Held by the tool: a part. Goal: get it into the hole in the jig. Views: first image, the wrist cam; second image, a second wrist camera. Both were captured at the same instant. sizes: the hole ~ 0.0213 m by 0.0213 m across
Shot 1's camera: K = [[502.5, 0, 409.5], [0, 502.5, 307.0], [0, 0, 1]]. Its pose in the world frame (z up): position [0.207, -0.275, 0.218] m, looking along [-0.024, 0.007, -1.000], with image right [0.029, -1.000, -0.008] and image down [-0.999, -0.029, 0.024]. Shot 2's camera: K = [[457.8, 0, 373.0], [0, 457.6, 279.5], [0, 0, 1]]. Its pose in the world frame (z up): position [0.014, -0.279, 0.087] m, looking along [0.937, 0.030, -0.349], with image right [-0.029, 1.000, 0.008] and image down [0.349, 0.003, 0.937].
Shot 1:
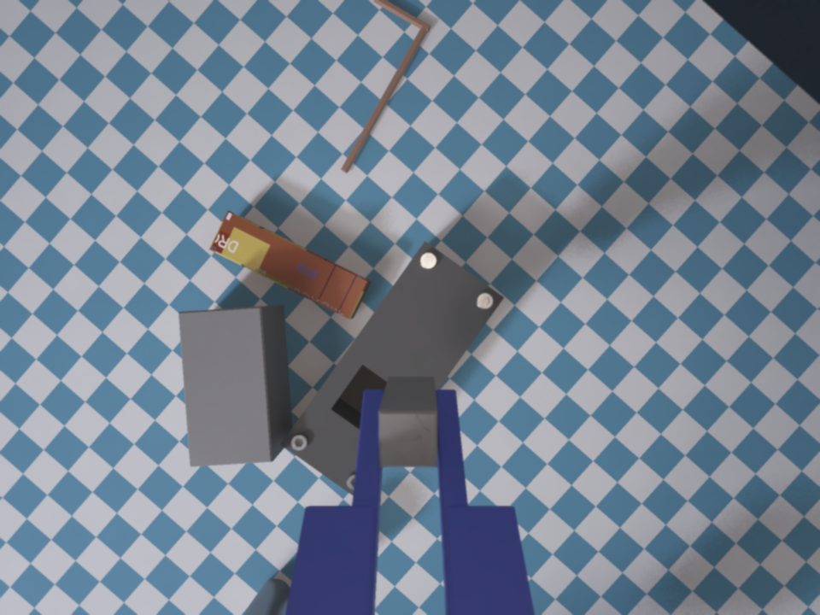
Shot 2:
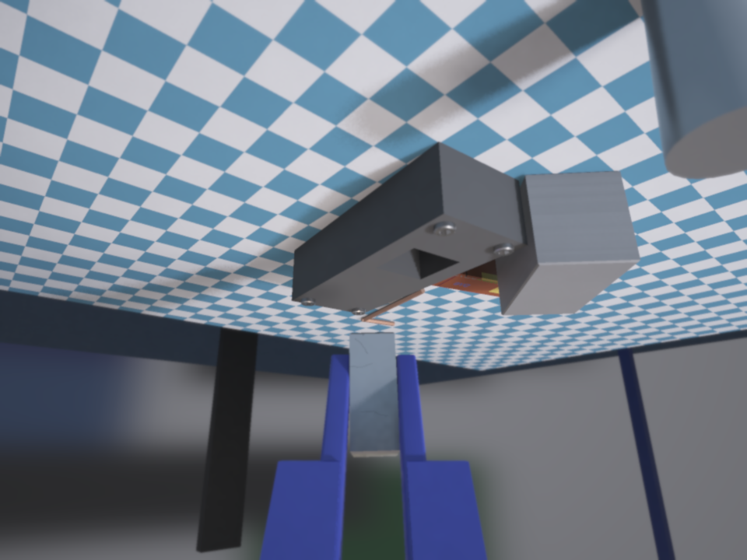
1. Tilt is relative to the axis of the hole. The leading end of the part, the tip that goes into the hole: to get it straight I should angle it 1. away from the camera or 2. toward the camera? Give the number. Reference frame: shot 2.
2
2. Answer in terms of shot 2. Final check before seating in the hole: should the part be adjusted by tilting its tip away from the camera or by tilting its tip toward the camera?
It should be adjusted by tilting its tip 4° toward the camera.
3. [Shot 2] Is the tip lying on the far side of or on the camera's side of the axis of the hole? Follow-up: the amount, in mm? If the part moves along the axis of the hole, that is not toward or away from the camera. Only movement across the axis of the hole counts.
far side, 6.0 mm
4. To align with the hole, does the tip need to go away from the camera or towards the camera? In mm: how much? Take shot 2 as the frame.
towards, 6.0 mm
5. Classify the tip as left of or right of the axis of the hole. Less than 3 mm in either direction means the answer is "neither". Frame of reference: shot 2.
left
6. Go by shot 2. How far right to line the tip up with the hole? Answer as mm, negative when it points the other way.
16.8
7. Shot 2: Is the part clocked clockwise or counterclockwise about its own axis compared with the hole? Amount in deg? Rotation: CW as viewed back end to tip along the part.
counterclockwise, 35°
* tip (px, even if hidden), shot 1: (411, 398)
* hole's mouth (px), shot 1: (369, 402)
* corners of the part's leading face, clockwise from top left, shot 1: (390, 378), (432, 378), (432, 418), (390, 418)
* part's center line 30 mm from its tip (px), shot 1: (408, 428)
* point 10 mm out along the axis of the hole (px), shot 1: (366, 408)
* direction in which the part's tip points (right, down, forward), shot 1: [0.03, -0.10, 0.99]
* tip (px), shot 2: (372, 338)
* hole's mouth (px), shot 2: (417, 265)
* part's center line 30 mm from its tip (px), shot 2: (374, 427)
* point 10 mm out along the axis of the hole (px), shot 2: (418, 291)
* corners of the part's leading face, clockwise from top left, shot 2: (351, 332), (392, 331), (391, 343), (353, 344)
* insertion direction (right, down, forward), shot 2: [-0.01, -0.94, 0.35]
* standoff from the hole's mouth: 25.1 mm
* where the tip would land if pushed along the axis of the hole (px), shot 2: (371, 272)
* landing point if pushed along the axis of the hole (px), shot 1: (411, 385)
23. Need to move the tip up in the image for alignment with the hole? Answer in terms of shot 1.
no
